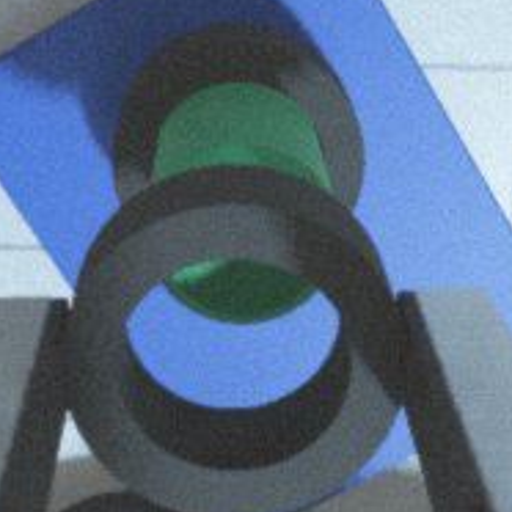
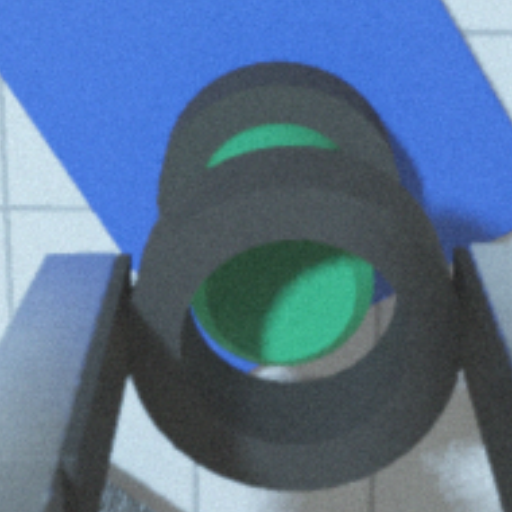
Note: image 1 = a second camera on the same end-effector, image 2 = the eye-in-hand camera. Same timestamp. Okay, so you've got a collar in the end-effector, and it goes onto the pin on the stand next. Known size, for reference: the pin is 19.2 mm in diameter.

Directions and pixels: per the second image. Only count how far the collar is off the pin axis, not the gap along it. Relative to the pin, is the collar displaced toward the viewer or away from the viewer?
Toward the viewer
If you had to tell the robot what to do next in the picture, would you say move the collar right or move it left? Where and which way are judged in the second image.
I'd say move it left.
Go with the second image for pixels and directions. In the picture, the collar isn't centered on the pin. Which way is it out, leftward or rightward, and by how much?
Rightward, 1.2 mm
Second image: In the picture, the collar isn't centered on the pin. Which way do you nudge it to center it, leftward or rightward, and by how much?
Leftward, 1.2 mm
